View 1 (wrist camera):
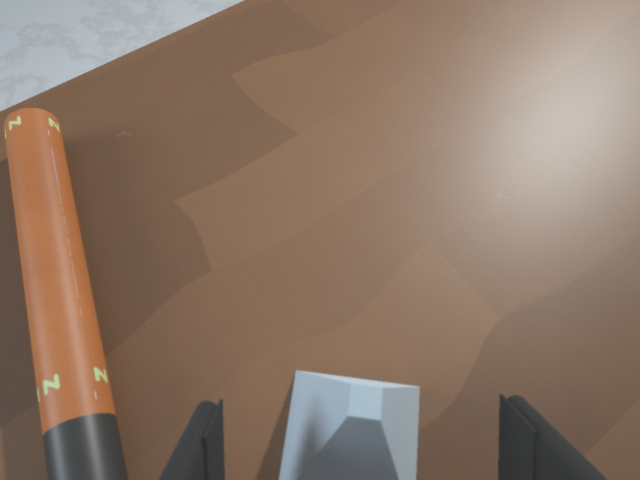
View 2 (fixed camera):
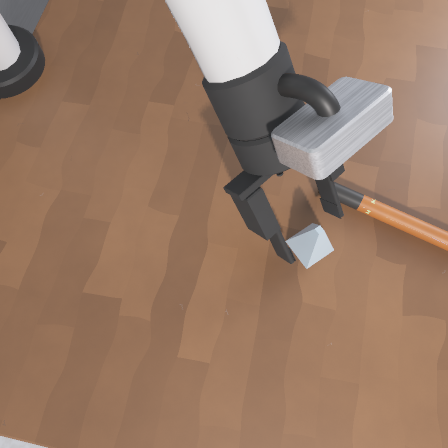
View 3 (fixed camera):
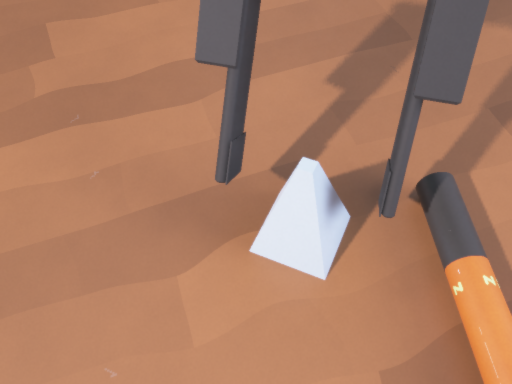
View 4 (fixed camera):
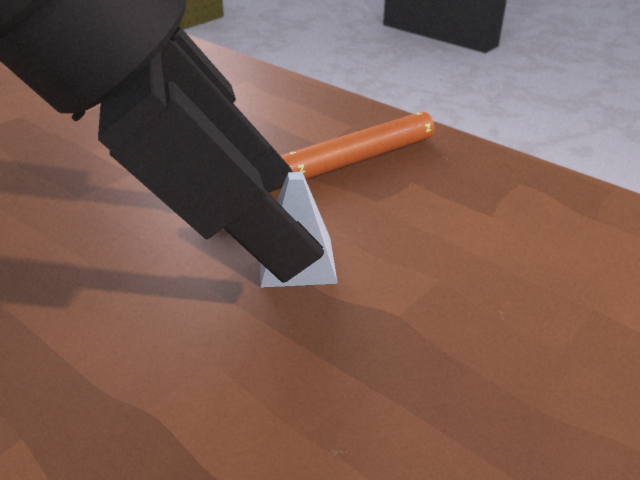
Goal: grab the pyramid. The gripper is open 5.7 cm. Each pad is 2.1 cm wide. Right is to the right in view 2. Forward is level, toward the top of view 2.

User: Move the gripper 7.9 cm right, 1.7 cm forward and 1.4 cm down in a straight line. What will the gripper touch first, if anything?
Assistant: The pyramid
